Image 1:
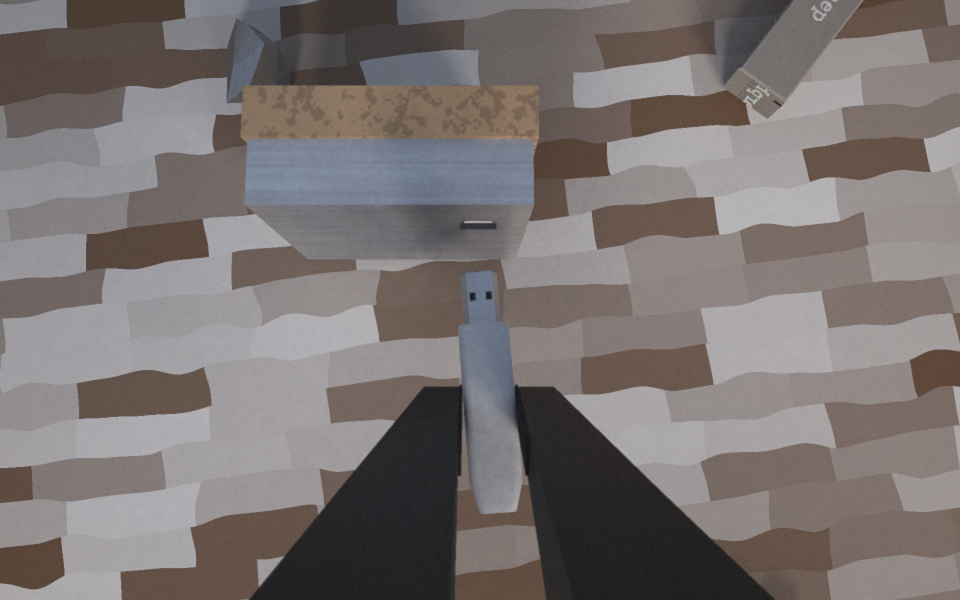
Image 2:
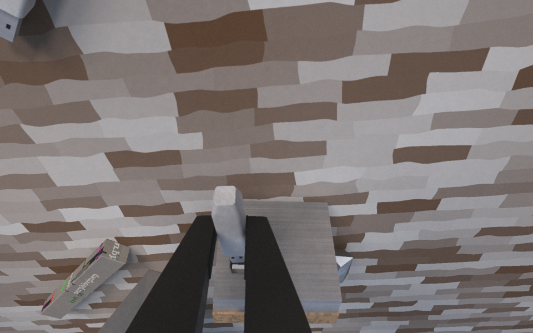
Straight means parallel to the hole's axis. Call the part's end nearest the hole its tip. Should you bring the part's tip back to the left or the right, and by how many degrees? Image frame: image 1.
The right, 4.4°
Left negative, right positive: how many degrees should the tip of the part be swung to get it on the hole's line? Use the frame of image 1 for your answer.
4.4°
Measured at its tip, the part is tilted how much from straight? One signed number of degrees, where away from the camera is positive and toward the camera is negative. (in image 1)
+5.6°
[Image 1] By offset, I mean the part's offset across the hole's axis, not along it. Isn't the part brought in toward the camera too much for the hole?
Yes
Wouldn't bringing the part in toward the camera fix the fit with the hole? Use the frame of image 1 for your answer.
No
